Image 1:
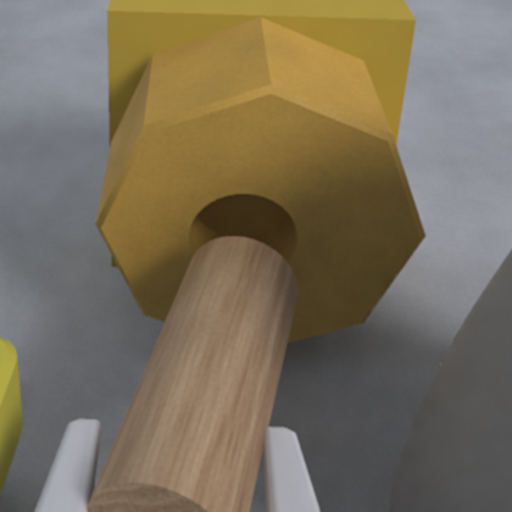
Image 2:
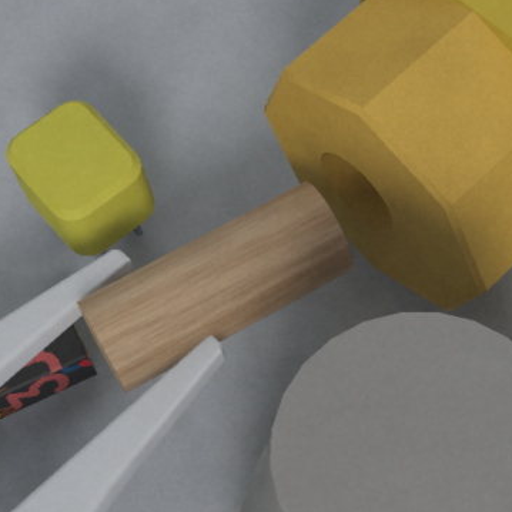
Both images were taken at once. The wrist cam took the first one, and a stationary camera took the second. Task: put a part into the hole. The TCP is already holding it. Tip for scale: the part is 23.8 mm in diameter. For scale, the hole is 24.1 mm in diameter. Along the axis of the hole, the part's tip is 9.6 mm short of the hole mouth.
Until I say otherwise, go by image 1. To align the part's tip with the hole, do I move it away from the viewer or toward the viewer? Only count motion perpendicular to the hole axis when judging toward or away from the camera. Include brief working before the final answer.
Image 1: tip at [242, 282], hole at [242, 238]
Image 2: tip at [328, 226], hole at [356, 192]
Let g be the gap along the axis, d the offset away from image 1's camera, and s the offset to the right in image 1
s ≈ -0.7 mm
In image 1 it looks 9.2 mm out along the axis: 0.62 g + 0.78 d = 9.2
In image 2 it looks 10.4 mm out along the axis: 0.95 g + 0.28 d - 0.16 s = 10.4
Solving: g = 9.6 mm, d = 4.2 mm
=> toward

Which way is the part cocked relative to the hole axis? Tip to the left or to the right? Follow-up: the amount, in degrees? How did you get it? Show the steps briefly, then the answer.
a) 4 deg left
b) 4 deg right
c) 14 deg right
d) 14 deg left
Tip at [242, 282]
50 mm back along its center line: [178, 482]
If it were straight, that would be at [255, 499]
The difference has a component of 76.1 px to the left
At about 6.26 px/mm, that's 76.1 / 6.26 = 12.2 mm
Its back end leans asin(12.2 / 50) = 14° that way, so its tip points to the right
=> c

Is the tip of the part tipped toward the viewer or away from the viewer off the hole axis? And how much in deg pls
away, 3 deg
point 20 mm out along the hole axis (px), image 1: [246, 302]
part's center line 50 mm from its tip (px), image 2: [141, 326]
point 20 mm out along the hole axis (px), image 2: [295, 246]
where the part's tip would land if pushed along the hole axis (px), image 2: [356, 200]
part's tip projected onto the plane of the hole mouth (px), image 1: [240, 253]

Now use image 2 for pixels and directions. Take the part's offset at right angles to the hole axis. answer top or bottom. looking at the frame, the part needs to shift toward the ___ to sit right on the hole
top

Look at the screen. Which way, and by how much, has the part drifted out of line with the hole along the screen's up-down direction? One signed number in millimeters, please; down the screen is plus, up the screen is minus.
+1.5 mm
